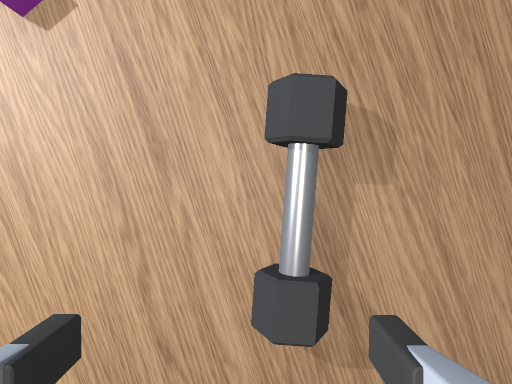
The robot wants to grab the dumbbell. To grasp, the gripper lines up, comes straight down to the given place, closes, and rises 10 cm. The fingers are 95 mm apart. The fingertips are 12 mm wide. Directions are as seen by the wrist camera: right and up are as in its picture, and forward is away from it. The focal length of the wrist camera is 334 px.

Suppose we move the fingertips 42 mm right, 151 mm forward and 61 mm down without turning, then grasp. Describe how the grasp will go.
It slips out of the fingers as they lift.
